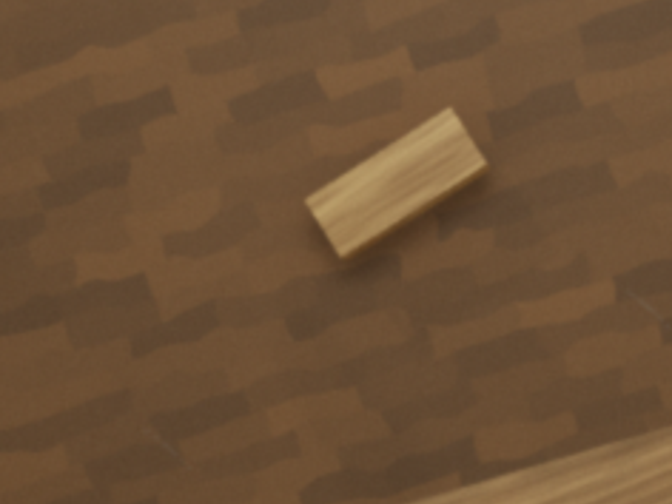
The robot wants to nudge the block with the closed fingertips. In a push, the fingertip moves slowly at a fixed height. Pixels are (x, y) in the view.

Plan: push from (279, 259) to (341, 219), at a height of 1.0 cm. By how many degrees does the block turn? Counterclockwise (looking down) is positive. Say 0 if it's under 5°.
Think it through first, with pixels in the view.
In the view, it goes mostly right.
The center of mass is at (398, 184).
The push's line passes through the center of mass.
Pushing right, through the center of mass, slides it with almost no turn.
Answer: 0
